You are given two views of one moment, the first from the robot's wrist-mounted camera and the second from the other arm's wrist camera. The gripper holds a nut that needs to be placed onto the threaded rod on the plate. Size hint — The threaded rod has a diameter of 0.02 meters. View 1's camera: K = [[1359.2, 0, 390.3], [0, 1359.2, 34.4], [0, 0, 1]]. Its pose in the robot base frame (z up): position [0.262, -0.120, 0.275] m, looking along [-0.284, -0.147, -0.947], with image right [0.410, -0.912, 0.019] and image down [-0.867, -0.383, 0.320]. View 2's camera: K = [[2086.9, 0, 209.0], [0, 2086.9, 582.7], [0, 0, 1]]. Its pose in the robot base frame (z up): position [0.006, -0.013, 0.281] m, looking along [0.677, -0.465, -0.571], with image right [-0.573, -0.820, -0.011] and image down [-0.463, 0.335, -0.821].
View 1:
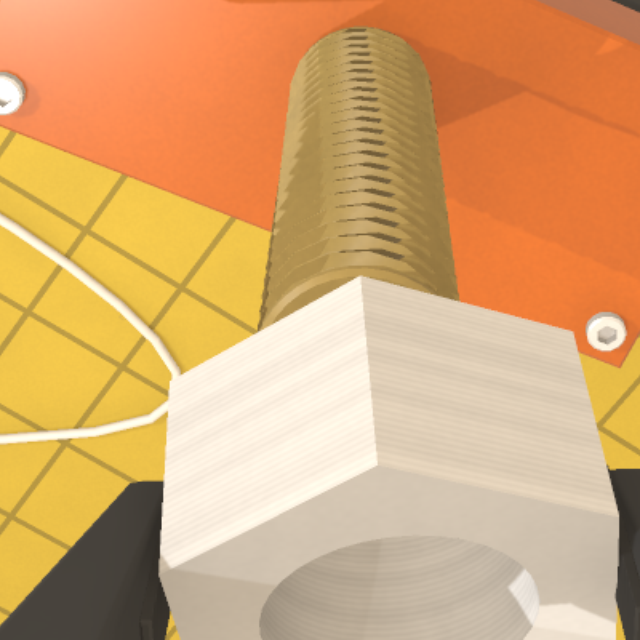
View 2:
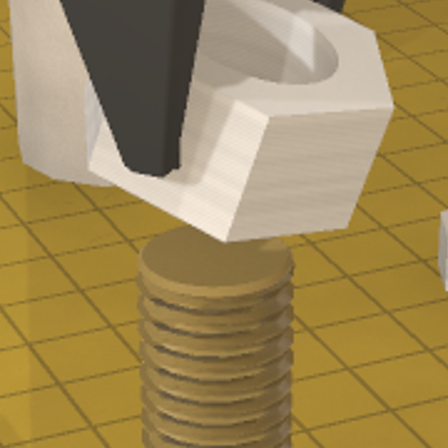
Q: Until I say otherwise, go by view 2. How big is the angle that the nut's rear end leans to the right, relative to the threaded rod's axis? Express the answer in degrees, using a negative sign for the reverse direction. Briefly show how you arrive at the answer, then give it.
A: Leading end at (213, 160)
10 mm back along its center line: (237, 89)
If it were straight, that would be at (212, 82)
The difference has a component of 25.2 px to the right
At about 8.42 px/mm, that's 25.2 / 8.42 = 3.0 mm
Its rear end leans asin(3.0 / 10) = 17° that way, so its leading end points to the left
Final answer: +17

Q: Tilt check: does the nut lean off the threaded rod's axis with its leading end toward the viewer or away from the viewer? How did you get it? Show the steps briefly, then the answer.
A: If it were straight, the nut would be seen about 67° from end-on
It's seen about 62° from end-on
Its rear end leans 67 - 62 = 5° toward the viewer, so its leading end points away from the viewer
Final answer: away

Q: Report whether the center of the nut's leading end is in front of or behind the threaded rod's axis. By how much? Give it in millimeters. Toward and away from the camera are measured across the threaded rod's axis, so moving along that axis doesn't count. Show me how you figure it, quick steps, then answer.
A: View 2: leading end at (213, 160), threaded rod at (215, 253)
View 1: leading end at (381, 426), threaded rod at (360, 364)
Let g be the gap along the axis, d the offset away from view 2's camera, and s the offset to the right in view 2
s ≈ -0.1 mm
In view 2 it looks 11.1 mm out along the axis: 0.9 g + 0.44 d = 11.1
In view 1 it looks 1.8 mm across the axis (right is positive): 0.85 d + 0.52 s = 1.8
Solving: g = 11.3 mm, d = 2.2 mm
Final answer: behind, 2.2 mm

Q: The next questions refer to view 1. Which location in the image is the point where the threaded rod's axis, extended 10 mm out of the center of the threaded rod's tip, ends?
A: (359, 429)

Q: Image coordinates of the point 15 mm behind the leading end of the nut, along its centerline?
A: (398, 592)

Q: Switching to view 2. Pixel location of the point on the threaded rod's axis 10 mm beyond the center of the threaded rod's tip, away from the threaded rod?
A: (214, 178)

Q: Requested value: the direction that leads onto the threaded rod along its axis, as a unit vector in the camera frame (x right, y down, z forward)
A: [0.01, 0.82, 0.57]

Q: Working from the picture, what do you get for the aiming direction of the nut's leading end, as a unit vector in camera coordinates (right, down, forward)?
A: [-0.29, 0.72, 0.63]

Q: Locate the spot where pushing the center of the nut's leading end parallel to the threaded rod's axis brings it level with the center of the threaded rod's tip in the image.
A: (214, 245)

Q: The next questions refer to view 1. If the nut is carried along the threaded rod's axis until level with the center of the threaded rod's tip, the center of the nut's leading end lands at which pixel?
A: (380, 352)
